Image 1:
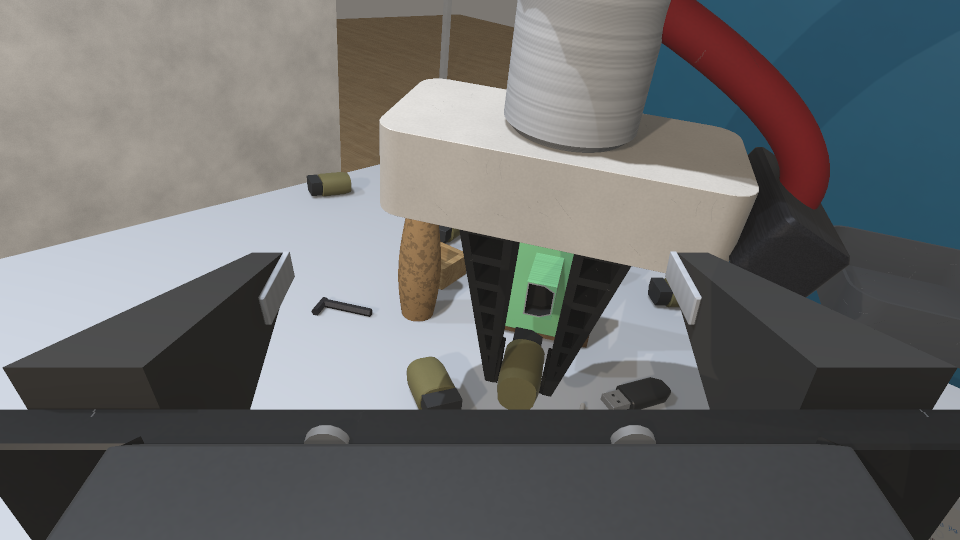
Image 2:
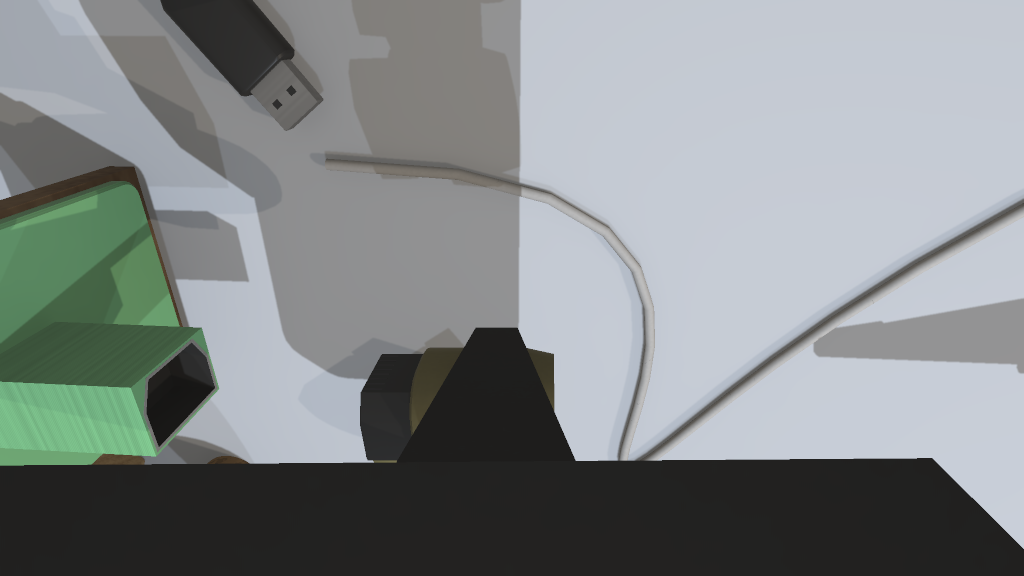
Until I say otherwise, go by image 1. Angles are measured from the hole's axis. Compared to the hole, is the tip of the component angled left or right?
Left.

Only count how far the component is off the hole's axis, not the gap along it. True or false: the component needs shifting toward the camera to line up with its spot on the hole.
False

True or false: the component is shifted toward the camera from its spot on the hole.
True

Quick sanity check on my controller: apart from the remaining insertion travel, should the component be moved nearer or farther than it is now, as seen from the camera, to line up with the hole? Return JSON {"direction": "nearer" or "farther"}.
{"direction": "farther"}
